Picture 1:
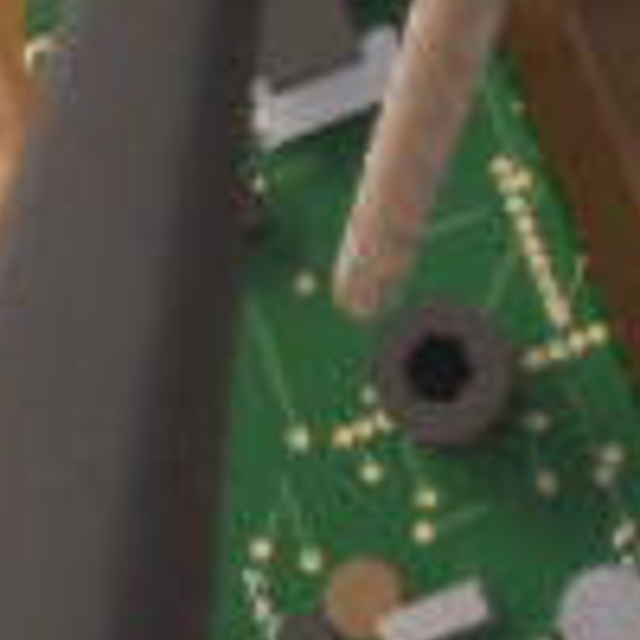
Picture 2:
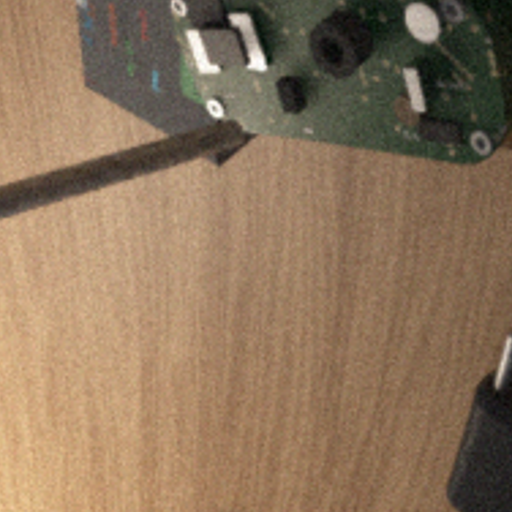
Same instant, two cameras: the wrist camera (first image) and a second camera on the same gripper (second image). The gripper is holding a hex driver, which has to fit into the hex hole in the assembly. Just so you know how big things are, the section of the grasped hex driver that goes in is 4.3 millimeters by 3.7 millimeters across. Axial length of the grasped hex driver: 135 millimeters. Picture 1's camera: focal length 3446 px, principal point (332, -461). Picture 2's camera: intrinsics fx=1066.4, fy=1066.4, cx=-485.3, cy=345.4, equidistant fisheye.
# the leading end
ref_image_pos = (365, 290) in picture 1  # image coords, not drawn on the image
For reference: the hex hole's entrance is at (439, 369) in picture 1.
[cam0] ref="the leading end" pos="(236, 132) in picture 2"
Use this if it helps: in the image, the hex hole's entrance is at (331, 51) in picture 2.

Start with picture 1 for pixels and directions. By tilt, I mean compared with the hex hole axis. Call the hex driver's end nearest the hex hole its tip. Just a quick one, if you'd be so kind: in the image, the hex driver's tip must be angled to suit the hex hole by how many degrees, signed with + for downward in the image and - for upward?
-6°
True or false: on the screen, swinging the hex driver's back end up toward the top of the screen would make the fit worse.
True
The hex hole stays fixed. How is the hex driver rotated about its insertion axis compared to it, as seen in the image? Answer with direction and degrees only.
clockwise 21 degrees
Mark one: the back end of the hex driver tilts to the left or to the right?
right
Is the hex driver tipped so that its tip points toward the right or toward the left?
Its tip points toward the left.
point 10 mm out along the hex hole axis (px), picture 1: (414, 344)
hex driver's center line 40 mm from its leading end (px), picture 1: (441, 59)
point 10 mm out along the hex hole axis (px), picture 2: (300, 78)
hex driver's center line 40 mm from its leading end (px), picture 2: (41, 190)
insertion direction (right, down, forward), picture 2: [0.84, -0.55, 0.01]
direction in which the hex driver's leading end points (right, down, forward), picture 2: [0.95, -0.28, 0.09]
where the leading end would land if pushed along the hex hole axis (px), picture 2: (331, 50)
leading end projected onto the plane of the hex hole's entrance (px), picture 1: (444, 369)
